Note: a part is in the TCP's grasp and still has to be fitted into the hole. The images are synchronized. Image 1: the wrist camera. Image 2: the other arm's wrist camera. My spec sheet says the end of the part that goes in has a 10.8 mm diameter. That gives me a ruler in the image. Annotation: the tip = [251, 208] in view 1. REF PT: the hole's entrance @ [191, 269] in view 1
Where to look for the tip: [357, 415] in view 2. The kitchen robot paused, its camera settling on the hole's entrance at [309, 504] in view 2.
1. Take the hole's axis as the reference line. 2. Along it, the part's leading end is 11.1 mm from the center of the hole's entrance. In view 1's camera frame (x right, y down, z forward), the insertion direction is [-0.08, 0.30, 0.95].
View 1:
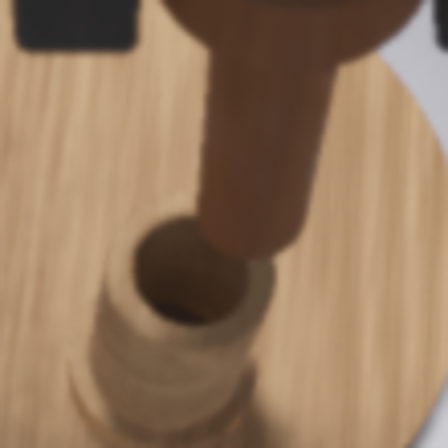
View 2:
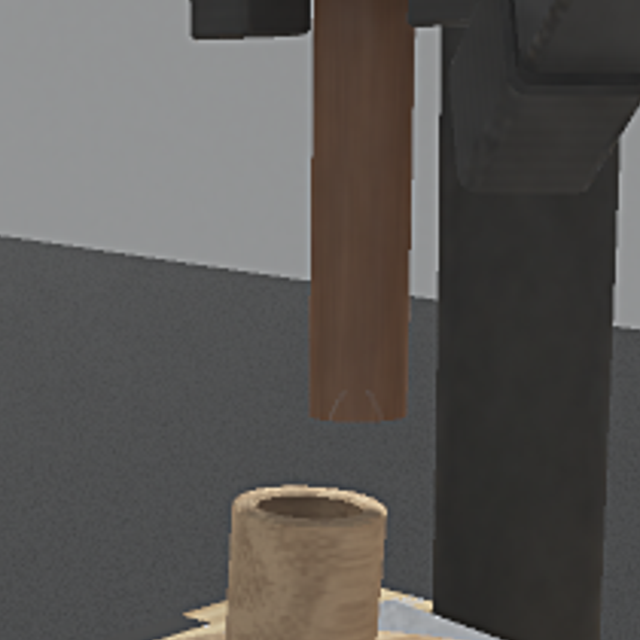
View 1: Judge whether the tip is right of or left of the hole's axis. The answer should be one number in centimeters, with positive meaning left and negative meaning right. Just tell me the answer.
-0.38
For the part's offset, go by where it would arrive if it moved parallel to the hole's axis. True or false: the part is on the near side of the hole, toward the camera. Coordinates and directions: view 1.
False
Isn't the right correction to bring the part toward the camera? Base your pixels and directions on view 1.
Yes
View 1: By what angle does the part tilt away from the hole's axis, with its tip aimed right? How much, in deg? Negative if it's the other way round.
5
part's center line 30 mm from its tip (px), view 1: [274, 54]
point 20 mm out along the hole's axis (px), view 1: [216, 186]
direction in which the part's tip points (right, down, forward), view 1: [0.00, 0.31, 0.95]
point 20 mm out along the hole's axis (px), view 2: [321, 332]
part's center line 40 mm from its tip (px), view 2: [363, 47]
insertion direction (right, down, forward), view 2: [-0.01, 0.95, 0.30]
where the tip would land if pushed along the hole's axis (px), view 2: [350, 510]
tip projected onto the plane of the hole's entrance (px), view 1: [236, 253]
